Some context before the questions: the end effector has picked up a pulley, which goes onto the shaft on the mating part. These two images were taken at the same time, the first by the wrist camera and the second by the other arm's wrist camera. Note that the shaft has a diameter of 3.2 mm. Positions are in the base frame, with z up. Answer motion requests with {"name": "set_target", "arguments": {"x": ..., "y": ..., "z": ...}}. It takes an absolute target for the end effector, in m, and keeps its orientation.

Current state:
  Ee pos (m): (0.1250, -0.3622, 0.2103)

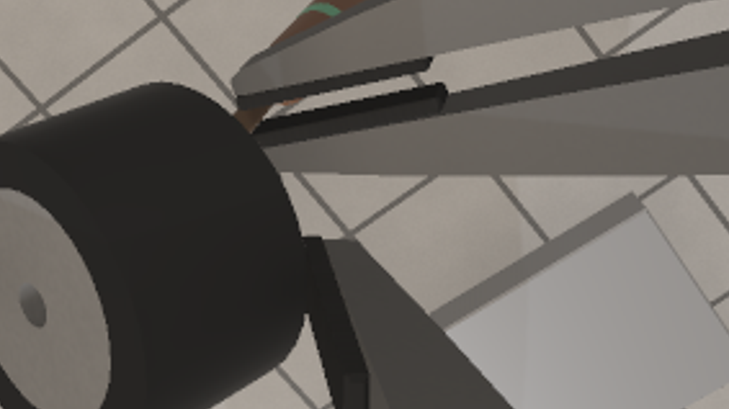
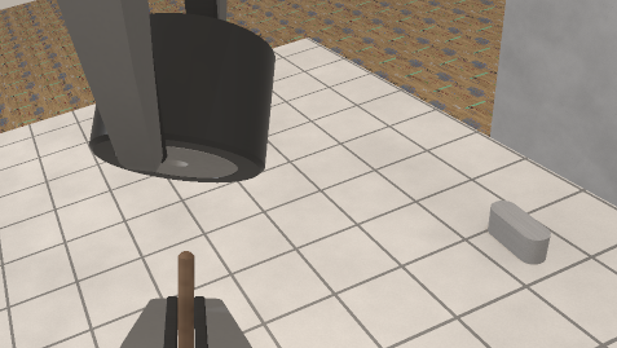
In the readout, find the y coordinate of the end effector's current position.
-0.3622
